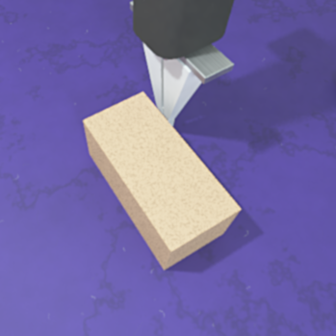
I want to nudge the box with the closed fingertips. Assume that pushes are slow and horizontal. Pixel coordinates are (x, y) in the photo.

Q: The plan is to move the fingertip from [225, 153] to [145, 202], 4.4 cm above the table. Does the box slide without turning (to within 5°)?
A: No.

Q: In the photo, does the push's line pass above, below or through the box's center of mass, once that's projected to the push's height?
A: Below it

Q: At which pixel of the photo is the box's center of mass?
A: [153, 177]
